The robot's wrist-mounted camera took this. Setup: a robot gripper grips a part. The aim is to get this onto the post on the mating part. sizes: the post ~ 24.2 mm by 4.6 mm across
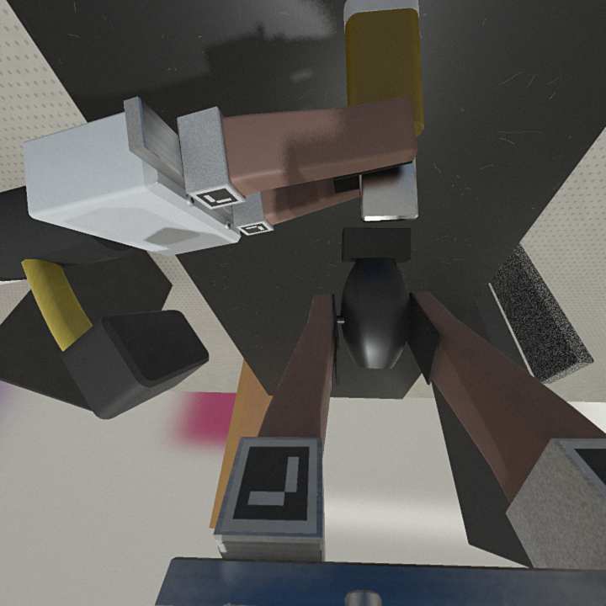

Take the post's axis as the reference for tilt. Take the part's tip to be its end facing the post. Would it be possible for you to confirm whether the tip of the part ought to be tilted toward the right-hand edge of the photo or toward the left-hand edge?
It ought to be tilted toward the left-hand edge.
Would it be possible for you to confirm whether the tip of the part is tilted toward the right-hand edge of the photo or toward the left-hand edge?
It is tilted toward the right-hand edge.
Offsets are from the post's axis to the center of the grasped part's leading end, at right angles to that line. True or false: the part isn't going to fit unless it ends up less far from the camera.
True
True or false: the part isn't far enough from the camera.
False
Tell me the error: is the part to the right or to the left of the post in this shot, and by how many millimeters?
To the left, 6.1 millimeters
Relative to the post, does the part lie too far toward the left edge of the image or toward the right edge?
It lies too far toward the left edge.
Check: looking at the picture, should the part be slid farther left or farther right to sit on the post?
Farther right
